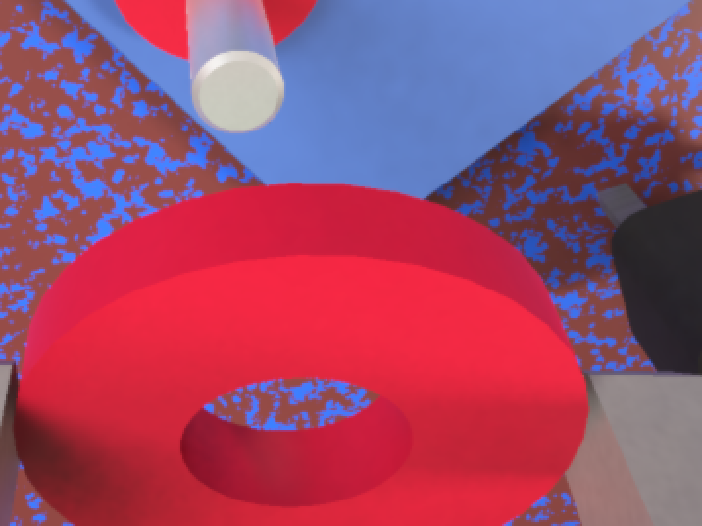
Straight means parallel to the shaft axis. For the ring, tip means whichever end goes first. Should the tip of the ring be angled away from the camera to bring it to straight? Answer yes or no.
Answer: yes
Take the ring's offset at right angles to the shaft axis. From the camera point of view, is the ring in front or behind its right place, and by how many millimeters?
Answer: In front, 1.7 mm
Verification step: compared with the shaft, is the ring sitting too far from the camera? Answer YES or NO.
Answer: NO
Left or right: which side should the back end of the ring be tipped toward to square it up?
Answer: Right
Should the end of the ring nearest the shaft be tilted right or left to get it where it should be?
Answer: left
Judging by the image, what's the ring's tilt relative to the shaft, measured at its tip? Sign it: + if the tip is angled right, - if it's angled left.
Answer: 3°
